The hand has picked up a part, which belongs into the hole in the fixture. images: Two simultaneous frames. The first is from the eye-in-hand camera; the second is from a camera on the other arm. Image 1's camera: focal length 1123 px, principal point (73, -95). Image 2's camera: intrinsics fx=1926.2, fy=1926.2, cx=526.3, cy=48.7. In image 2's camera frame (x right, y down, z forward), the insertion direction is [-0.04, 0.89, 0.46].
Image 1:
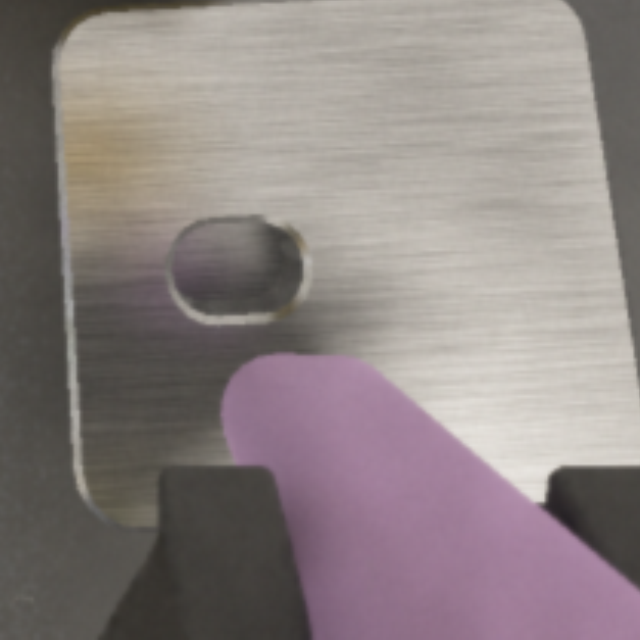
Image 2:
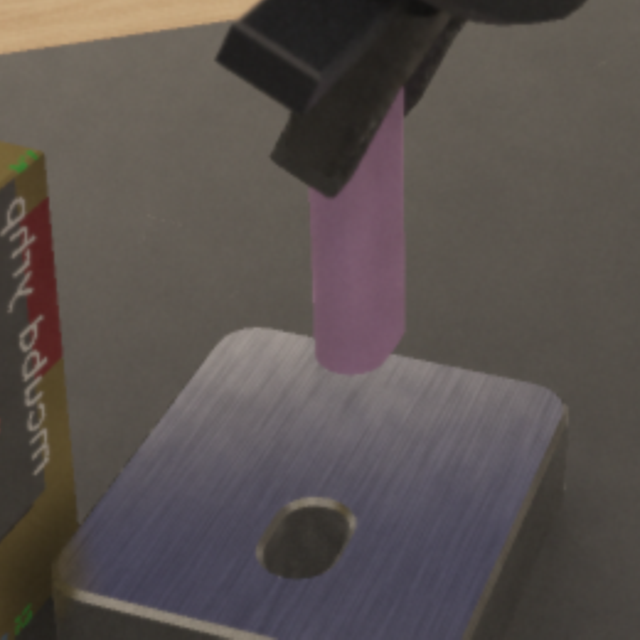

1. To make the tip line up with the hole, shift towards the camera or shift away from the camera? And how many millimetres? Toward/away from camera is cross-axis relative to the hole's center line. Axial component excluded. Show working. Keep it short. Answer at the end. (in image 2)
Tip at (360, 340), hole at (306, 537)
Gap along the axis ≈ 41.3 mm
Pushed straight in, it lands at (361, 549)
Its miss has a component of 14.5 px towards the camera
Scale that way ≈ 4.2 px/mm
Offset = 14.5 / 4.2 = 3.5 mm
Answer: 3.5 mm away
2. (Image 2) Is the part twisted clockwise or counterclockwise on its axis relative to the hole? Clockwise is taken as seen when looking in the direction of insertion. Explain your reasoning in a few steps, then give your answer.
Across its tip, its midline runs from (326, 331) to (394, 348)
Matched to the hole, that would run from (325, 333) to (395, 347)
So it's rolled about 3° clockwise
Answer: Clockwise
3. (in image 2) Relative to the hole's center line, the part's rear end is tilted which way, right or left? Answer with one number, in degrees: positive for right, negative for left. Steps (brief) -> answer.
Tip at (360, 340)
20 mm back along its center line: (358, 231)
If it were straight, that would be at (359, 228)
The difference has a component of 1.9 px left
At about 6.81 px/mm, that's 1.9 / 6.81 = 0.3 mm
Its rear end leans asin(0.3 / 20) = 1° that way, so its tip points right
Answer: -1
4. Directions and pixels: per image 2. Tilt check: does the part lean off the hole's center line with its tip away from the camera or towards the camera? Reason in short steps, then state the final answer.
If it were straight, the part would be seen about 54° from end-on
It's seen about 52° from end-on
Its rear end leans 54 - 52 = 2° towards the camera, so its tip points away from the camera
Answer: Away
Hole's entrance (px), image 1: (238, 269)
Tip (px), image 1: (309, 415)
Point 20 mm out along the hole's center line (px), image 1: (263, 287)
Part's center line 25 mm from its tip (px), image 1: (366, 492)
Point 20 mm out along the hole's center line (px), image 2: (304, 439)
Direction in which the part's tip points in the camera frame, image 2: [-0.02, 0.87, 0.48]
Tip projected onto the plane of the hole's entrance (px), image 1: (246, 343)
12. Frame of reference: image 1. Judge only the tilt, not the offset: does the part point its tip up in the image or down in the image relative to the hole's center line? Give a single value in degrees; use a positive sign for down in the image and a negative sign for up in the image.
0
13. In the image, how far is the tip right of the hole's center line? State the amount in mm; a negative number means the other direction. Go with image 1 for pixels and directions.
0.7
